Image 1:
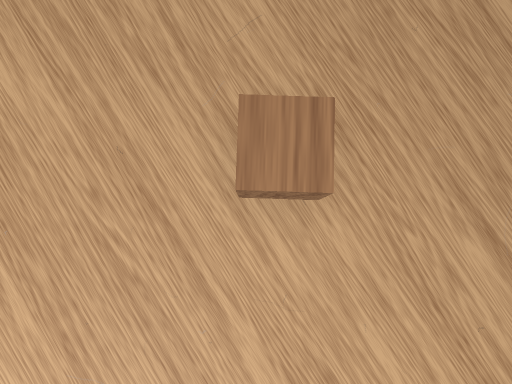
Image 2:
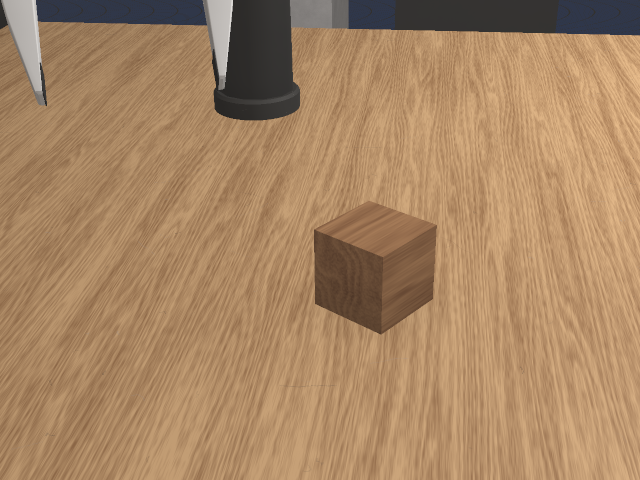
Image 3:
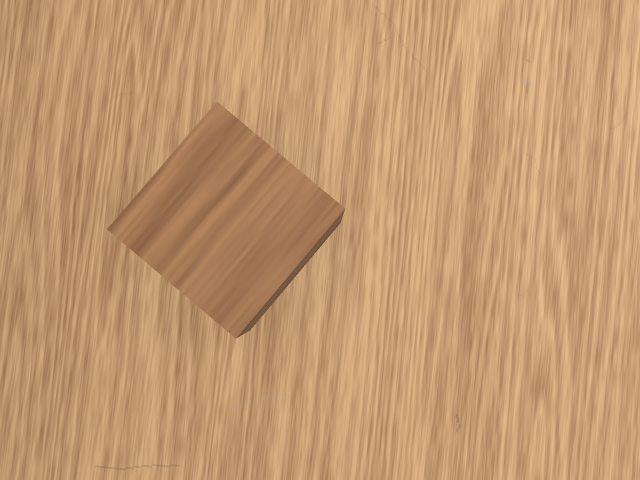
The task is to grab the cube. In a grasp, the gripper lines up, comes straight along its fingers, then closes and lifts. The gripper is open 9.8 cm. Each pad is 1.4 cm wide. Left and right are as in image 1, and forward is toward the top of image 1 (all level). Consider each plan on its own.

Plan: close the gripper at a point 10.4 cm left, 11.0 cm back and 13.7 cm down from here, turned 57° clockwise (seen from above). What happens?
It's held firmly, and lifts cleanly.

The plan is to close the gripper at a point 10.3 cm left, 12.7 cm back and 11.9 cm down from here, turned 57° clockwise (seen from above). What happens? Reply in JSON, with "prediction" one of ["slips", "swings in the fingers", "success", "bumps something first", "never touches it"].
{"prediction": "success"}

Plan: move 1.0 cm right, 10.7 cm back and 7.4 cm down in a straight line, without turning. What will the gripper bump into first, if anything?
Nothing

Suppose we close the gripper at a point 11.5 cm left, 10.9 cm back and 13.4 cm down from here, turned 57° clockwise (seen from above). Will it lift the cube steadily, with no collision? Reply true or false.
true

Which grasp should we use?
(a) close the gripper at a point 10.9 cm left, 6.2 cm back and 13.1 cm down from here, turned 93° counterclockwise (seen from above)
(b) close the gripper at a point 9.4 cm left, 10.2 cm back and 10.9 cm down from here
(b)
